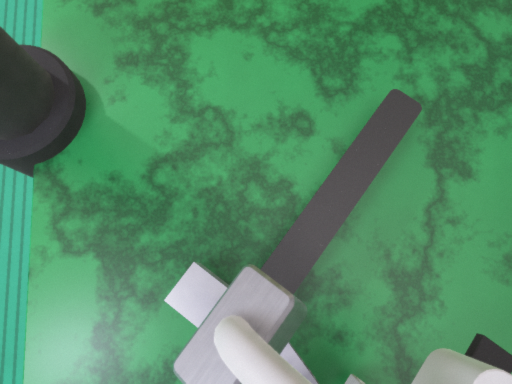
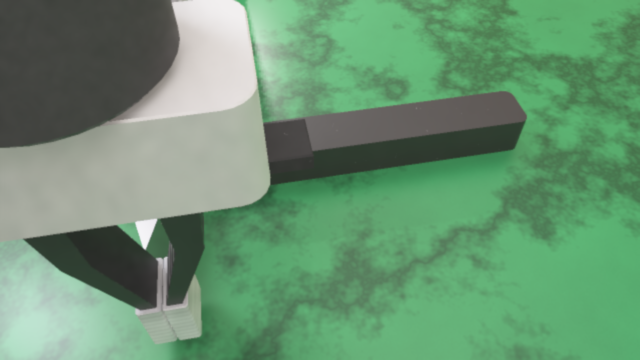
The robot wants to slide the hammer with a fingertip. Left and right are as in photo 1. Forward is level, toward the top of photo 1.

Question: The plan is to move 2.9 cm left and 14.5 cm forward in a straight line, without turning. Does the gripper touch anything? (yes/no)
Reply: yes
